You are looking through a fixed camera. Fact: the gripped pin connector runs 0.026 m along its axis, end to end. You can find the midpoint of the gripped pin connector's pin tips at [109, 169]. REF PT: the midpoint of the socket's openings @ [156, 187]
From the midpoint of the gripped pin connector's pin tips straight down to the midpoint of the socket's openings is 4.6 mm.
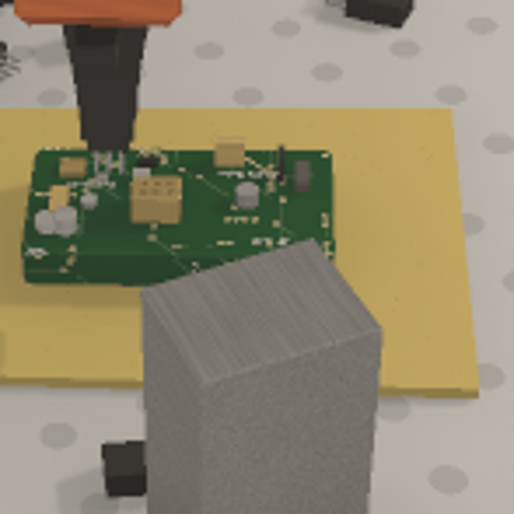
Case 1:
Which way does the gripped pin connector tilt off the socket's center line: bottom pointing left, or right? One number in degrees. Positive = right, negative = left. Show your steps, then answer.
Bottom at [109, 169]
10 mm back along its center line: [108, 137]
If it were straight, that would be at [107, 140]
The difference has a component of 1.0 px right
At about 3.69 px/mm, that's 1.0 / 3.69 = 0.3 mm
Its rear end leans asin(0.3 / 10) = 2° that way, so its bottom points left
Answer: -2
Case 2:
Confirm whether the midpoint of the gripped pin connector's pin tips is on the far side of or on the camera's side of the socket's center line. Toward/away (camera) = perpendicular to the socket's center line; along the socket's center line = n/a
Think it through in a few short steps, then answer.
Bottom at [109, 169], socket at [156, 187]
Gap along the axis ≈ 4.6 mm
Pushed straight in, it lands at [109, 182]
Its miss has a component of 7.2 px away from the camera
Scale that way ≈ 2.29 px/mm
Offset = 7.2 / 2.29 = 3.1 mm
Answer: Far side
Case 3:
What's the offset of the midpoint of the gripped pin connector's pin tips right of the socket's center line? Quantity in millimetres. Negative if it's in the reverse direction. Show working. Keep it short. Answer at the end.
Bottom at [109, 169], socket at [156, 187]
Gap along the axis ≈ 4.6 mm
Pushed straight in, it lands at [109, 182]
Its miss has a component of 46.2 px left
Scale that way ≈ 3.64 px/mm
Offset = 46.2 / 3.64 = 12.7 mm
Answer: -12.7
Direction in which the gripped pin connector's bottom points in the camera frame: [0.07, 0.81, 0.58]
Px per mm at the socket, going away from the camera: 2.3
